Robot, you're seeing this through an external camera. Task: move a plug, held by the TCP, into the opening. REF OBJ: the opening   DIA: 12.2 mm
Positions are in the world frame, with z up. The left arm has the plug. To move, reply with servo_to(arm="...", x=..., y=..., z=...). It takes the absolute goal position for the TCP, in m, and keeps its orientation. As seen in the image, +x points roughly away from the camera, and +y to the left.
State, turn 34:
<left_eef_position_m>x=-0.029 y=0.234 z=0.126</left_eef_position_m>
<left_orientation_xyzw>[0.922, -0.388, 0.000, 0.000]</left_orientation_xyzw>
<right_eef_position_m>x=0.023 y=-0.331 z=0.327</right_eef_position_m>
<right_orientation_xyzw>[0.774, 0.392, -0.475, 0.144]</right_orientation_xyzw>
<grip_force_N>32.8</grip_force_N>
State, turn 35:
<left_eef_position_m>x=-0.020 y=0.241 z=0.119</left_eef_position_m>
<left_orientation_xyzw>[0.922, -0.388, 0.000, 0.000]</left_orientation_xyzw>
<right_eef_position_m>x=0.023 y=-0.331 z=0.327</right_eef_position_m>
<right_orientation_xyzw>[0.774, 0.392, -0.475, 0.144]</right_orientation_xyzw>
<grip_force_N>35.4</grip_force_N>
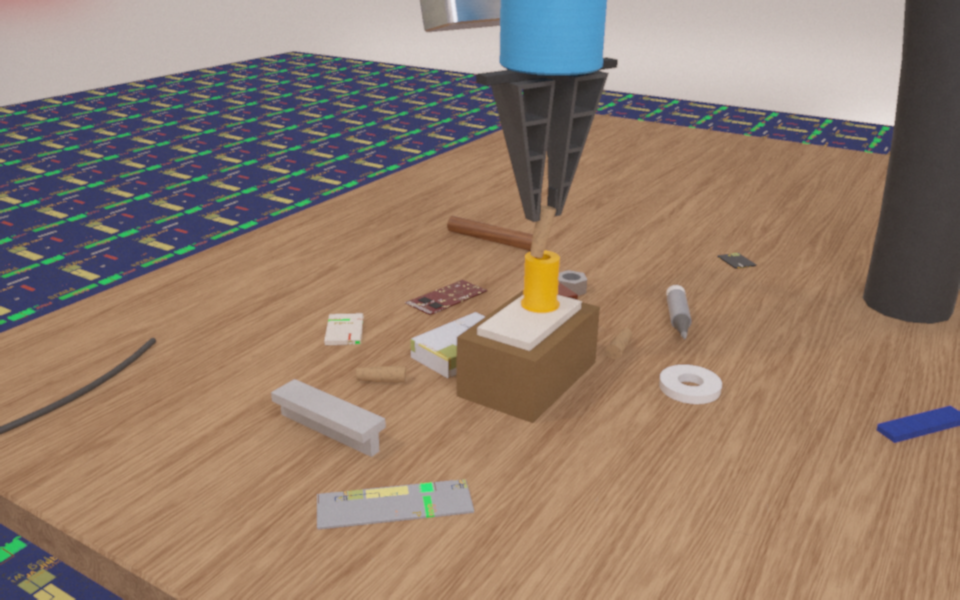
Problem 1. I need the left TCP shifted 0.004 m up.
servo_to(arm="left", x=-0.020, y=0.241, z=0.123)
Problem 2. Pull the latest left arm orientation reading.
[0.922, -0.388, 0.000, 0.000]
